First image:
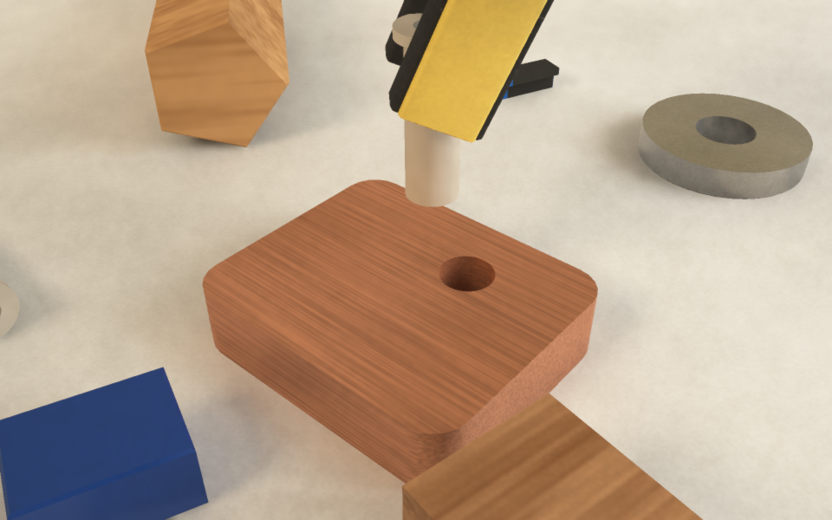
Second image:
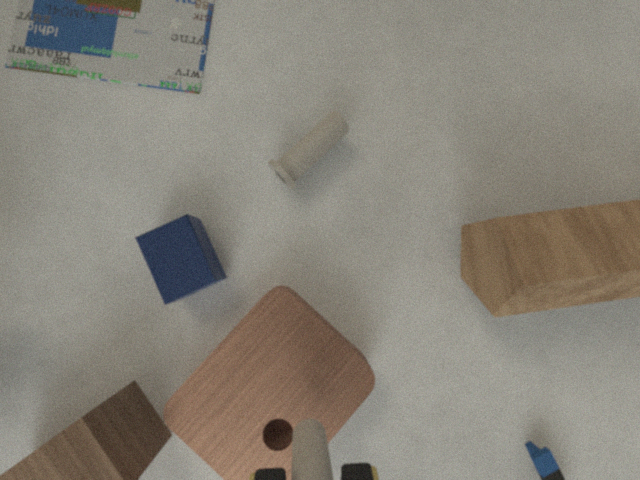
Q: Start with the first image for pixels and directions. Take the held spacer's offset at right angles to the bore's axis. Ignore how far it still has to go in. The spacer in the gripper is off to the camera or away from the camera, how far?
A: Away from the camera, 10.3 mm.
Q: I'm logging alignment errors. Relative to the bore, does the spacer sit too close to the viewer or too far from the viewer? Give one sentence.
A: It sits too far from the viewer.
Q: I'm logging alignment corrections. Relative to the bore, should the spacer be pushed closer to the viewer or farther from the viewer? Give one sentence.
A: It should be pushed closer to the viewer.
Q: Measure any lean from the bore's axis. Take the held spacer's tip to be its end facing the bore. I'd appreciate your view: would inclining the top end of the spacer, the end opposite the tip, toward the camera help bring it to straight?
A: Yes
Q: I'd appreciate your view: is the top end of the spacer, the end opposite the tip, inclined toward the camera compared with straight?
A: No
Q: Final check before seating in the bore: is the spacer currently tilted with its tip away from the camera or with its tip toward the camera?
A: It is tilted with its tip 2° toward the camera.
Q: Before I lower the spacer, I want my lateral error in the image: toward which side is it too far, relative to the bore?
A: The left.
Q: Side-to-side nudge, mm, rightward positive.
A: 7.3 mm
